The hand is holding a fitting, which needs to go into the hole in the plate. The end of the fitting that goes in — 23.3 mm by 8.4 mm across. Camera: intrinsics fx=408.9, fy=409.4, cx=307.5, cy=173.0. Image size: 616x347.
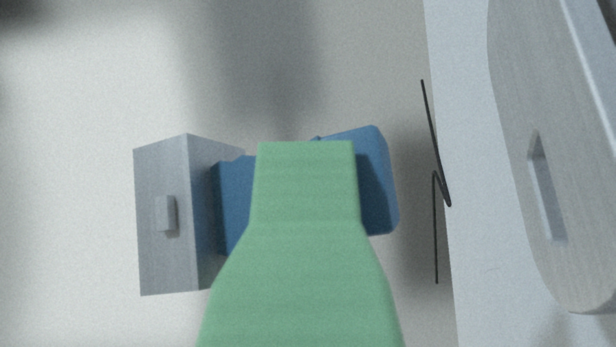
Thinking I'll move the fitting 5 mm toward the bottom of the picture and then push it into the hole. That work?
No. Tilt the fitting's back end 5° toward the top of the picture and 14° toward the viewer, pivoting on its leading end. Roll it 16° anticlockwise, as seen from its back end. Then make that move, and push it straight in.
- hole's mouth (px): (543, 190)
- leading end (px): (389, 178)
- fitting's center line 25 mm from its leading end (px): (287, 198)
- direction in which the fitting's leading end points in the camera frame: [0.89, -0.19, -0.41]
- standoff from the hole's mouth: 30 mm
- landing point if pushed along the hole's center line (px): (540, 165)
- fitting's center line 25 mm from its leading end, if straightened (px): (276, 188)
